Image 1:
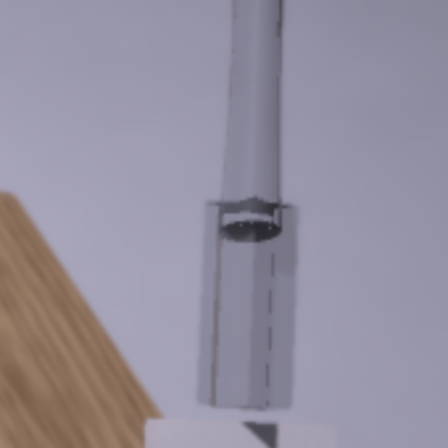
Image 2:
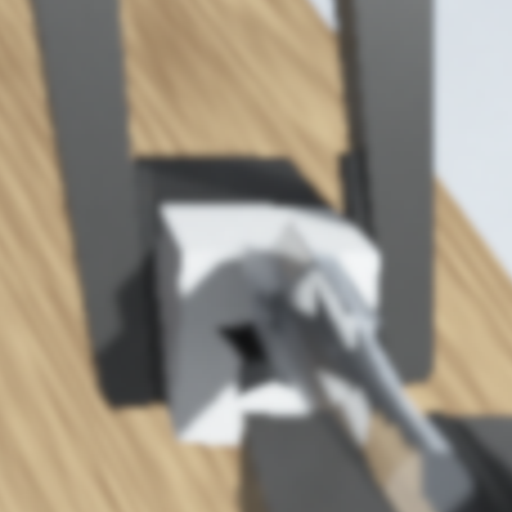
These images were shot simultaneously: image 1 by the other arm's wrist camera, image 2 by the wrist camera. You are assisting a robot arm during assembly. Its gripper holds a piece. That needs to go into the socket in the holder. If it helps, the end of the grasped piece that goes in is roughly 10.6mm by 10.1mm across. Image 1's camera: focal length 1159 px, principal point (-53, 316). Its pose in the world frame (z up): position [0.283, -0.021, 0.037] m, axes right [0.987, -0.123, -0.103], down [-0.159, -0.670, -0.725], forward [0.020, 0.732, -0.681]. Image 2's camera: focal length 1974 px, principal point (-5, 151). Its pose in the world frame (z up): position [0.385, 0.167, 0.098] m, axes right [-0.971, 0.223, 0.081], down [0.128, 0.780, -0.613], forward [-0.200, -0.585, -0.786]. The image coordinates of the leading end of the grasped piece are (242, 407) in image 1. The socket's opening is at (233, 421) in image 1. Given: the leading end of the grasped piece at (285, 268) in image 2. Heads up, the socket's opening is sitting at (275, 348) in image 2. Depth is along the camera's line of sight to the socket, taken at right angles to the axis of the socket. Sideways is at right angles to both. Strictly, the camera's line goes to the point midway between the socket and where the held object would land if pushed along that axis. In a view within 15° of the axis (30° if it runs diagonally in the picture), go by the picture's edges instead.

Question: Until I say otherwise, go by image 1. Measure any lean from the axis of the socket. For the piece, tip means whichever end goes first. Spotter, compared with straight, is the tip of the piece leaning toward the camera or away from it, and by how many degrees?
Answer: Toward the camera, 2°
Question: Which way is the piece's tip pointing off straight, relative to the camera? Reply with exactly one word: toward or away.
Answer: toward
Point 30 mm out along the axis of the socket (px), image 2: (330, 444)
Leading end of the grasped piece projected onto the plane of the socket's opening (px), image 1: (242, 421)
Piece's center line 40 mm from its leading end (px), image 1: (255, 71)
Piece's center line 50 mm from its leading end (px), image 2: (375, 445)
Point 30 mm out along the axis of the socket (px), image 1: (237, 180)
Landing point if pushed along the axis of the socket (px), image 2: (282, 264)
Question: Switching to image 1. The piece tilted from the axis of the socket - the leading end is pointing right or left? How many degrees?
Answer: Left, 1 degree
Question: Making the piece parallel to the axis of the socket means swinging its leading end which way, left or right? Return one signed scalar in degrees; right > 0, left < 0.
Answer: 1
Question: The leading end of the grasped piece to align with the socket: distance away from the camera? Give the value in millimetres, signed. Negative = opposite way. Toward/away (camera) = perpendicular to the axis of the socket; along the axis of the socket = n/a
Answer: 9.0
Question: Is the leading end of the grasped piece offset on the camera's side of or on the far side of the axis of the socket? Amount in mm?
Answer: Camera's side, 9.0 mm
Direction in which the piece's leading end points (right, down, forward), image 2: [0.00, -0.22, 0.98]
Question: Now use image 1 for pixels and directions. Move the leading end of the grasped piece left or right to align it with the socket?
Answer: Left
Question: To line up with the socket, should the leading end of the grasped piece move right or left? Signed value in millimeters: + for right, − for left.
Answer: -1.0
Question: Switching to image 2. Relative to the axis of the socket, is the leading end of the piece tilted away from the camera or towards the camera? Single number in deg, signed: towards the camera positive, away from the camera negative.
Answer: 1
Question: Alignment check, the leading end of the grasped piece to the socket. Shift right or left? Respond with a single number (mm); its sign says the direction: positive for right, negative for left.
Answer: -5.2
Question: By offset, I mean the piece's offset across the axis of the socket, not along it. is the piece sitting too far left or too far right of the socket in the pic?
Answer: too far right
